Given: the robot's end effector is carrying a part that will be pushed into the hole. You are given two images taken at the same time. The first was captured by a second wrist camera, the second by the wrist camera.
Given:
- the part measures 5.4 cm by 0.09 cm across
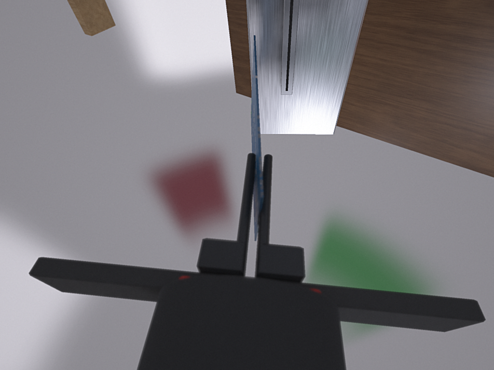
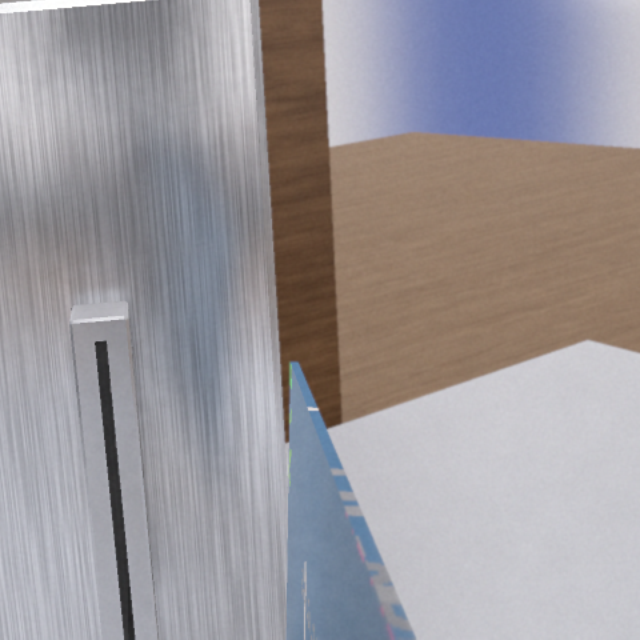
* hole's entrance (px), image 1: [289, 50]
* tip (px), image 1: [252, 81]
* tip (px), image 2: [290, 591]
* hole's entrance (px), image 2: [118, 521]
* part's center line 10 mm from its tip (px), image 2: [295, 624]
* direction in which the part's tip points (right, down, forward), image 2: [0.11, -0.03, 0.99]
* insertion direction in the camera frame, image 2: [0.00, -0.21, 0.98]
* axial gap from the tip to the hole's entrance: 28 mm
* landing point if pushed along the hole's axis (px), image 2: [259, 485]
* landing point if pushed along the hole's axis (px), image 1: [256, 58]

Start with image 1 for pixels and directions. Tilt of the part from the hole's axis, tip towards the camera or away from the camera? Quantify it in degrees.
11 deg towards

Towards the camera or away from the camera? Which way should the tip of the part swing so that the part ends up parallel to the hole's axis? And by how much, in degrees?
11 deg away

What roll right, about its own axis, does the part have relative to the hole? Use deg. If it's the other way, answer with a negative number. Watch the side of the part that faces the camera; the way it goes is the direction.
5

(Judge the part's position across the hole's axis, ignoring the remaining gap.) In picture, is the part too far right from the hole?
No

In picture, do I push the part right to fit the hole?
Yes

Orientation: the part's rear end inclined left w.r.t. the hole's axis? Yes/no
no

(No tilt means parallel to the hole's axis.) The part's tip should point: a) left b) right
b

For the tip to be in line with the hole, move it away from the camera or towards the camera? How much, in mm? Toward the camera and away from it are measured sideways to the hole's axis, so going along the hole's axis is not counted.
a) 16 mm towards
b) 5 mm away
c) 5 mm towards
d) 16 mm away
c

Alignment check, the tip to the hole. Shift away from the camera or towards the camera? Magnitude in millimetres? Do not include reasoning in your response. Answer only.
5 mm towards

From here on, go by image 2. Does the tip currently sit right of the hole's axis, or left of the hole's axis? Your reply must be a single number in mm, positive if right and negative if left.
21

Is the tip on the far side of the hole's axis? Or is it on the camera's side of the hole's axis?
camera's side

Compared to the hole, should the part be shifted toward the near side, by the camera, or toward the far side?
Toward the far side, 3 mm.
